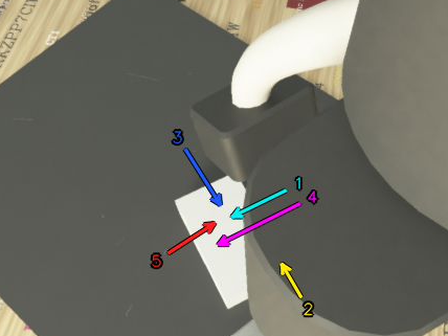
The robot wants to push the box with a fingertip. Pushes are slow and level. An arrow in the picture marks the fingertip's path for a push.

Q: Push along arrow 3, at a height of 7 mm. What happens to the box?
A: It slides along with almost no turn.
